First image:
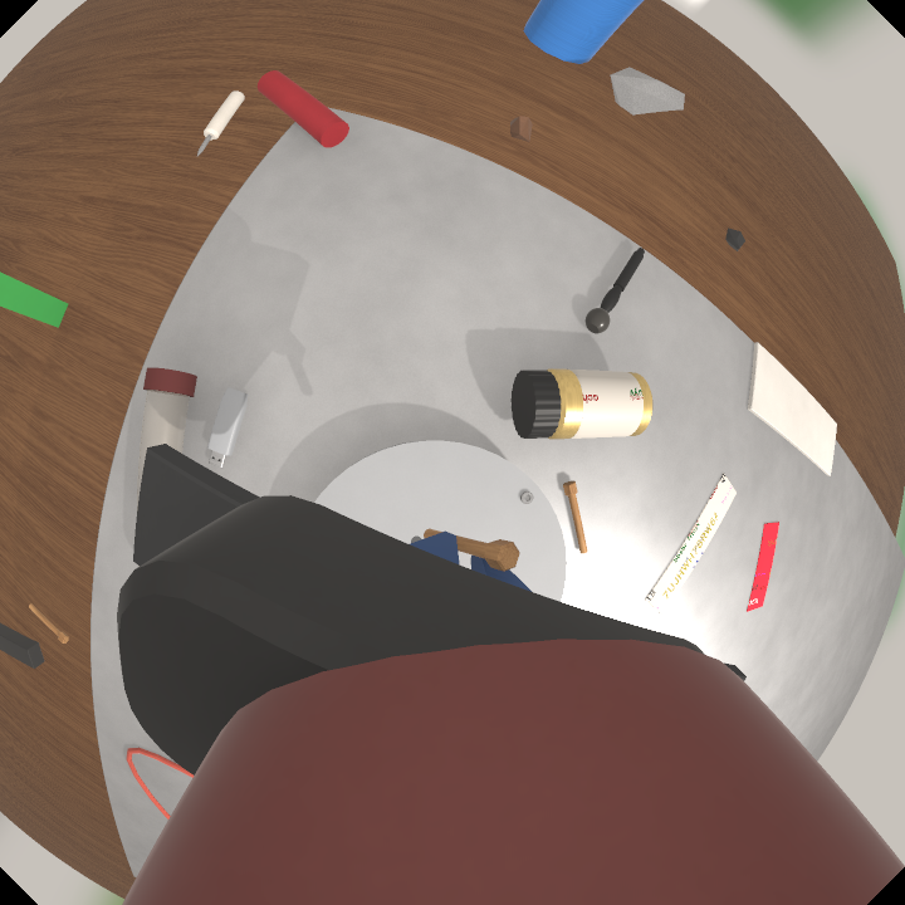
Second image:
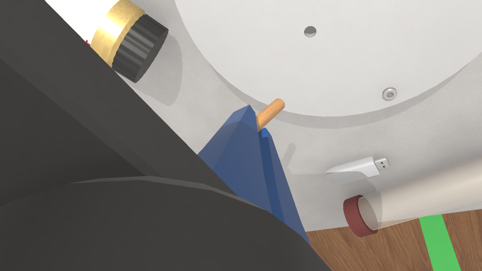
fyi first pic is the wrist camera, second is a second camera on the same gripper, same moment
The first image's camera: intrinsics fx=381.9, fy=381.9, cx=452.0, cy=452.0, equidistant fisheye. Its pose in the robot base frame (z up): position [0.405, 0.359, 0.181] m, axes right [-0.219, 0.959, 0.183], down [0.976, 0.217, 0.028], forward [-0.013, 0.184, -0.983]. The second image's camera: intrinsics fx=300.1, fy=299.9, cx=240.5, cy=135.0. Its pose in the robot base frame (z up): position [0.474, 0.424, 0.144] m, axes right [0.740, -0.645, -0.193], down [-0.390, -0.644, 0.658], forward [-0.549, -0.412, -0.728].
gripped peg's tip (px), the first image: (429, 535)
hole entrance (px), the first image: (416, 541)
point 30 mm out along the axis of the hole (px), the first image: (424, 562)
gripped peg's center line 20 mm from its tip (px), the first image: (463, 544)
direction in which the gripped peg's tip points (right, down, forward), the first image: [-0.53, 0.05, 0.84]
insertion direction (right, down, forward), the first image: [-0.18, -0.03, 0.98]
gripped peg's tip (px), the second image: (279, 104)
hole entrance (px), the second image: (310, 31)
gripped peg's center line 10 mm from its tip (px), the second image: (266, 115)
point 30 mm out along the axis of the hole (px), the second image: (308, 67)
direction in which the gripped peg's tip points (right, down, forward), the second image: [0.51, -0.44, 0.73]
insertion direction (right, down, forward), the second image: [0.19, -0.66, 0.73]
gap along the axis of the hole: 39 mm
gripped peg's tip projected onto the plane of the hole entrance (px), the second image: (288, 52)
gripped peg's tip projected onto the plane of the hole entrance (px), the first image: (418, 513)

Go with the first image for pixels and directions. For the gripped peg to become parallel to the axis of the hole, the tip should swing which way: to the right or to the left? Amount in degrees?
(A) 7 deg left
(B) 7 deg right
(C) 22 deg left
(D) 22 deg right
D

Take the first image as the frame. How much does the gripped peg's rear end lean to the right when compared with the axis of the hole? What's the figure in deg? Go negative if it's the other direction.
+22

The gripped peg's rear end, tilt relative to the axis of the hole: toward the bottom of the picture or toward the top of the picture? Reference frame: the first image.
up

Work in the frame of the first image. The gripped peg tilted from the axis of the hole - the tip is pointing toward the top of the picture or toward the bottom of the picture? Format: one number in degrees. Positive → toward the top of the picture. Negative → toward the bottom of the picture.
-4

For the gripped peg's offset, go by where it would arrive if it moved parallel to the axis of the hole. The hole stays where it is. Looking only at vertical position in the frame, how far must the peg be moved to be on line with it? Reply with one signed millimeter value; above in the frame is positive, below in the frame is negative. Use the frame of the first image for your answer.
-13 mm

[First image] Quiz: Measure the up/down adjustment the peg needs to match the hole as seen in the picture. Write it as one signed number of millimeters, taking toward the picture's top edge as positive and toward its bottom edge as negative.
-13 mm

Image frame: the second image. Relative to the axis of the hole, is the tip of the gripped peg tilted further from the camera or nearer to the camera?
further

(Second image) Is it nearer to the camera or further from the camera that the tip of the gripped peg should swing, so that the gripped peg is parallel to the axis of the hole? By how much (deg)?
10 deg nearer
